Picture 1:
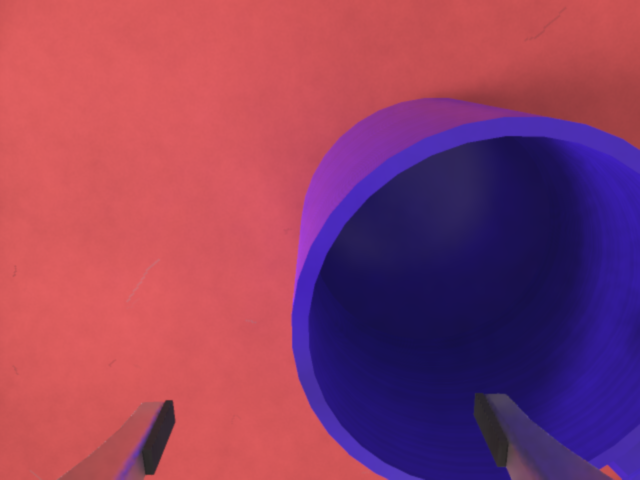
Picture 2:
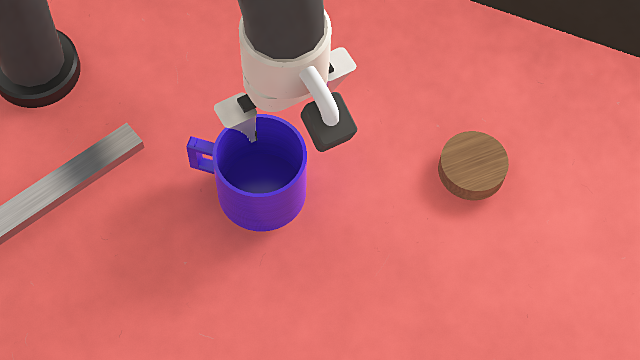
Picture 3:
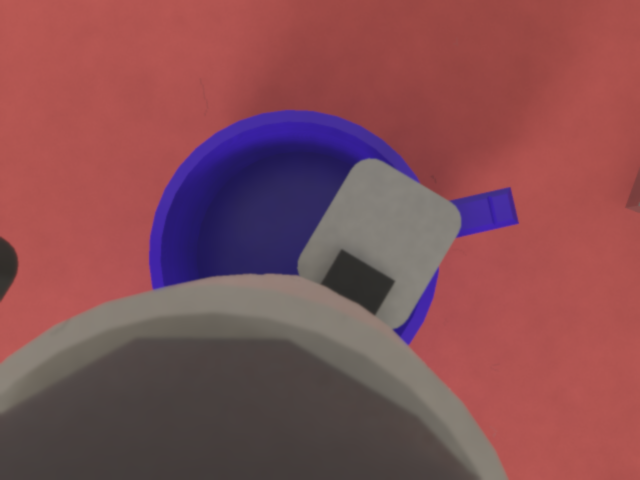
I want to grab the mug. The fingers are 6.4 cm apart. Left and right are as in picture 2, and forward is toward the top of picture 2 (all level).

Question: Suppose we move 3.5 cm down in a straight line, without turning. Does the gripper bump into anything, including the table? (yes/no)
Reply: no
